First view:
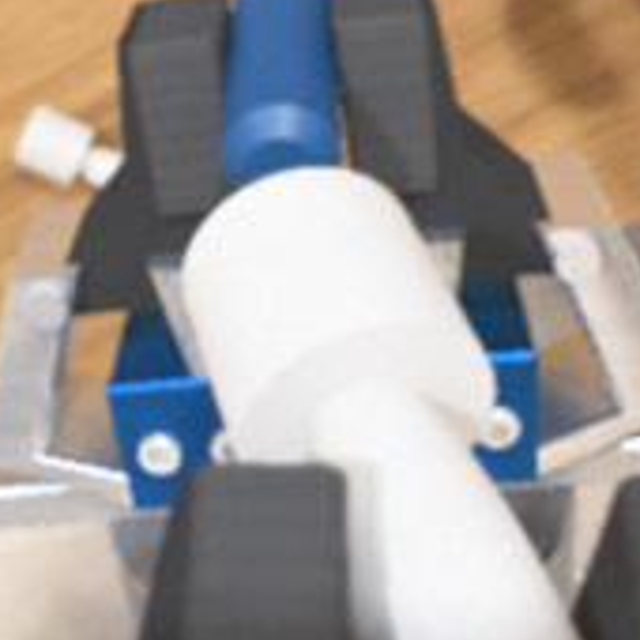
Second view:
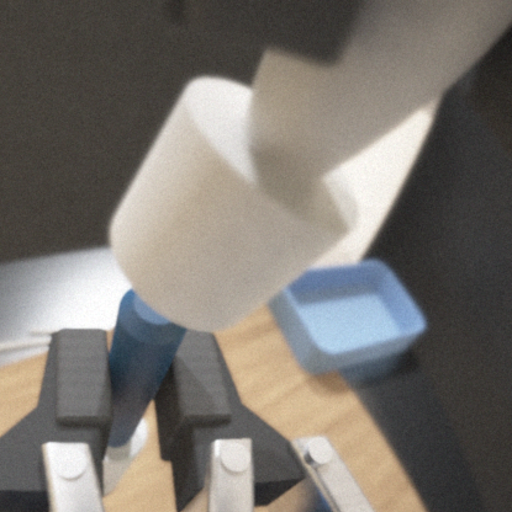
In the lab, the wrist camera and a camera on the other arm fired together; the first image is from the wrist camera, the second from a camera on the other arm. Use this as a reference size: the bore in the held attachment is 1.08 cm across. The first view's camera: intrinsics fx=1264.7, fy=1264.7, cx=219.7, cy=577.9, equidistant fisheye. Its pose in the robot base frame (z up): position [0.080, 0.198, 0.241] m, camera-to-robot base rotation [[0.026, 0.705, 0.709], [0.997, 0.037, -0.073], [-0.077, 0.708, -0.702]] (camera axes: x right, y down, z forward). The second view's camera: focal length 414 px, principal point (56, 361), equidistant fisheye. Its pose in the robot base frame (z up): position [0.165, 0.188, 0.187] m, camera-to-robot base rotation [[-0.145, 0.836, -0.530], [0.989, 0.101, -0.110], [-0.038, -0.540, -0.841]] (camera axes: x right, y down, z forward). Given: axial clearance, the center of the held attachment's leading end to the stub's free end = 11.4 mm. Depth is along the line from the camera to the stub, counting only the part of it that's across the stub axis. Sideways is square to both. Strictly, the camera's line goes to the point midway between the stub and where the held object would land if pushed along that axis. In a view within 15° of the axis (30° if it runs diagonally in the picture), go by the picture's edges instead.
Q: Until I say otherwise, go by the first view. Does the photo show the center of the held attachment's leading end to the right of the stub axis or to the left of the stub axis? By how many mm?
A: Right, 1.3 mm
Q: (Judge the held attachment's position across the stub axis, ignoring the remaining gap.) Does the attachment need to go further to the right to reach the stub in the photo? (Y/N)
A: N
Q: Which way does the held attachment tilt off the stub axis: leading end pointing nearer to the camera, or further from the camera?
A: Nearer
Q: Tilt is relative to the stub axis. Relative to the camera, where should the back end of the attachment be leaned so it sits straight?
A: Toward the camera
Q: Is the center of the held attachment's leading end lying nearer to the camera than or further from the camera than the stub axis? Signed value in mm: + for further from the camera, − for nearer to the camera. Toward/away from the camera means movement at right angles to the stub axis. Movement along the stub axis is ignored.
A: 1.5
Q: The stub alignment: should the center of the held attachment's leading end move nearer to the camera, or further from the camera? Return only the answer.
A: Nearer
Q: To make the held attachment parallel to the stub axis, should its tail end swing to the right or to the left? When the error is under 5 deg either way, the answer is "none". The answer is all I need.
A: Left
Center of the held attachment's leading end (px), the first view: (298, 265)
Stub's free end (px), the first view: (281, 170)
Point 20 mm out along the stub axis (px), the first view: (279, 320)
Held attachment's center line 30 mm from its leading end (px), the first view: (427, 563)
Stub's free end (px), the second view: (157, 304)
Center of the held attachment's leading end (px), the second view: (186, 258)
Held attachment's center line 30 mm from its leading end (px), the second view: (367, 40)
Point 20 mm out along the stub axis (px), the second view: (191, 190)
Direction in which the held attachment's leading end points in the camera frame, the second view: [-0.24, 0.37, 0.90]
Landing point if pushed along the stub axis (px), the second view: (166, 314)
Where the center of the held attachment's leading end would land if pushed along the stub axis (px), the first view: (297, 185)
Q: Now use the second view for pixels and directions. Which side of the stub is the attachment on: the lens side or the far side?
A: the lens side
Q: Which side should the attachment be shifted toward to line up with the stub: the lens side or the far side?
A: the far side
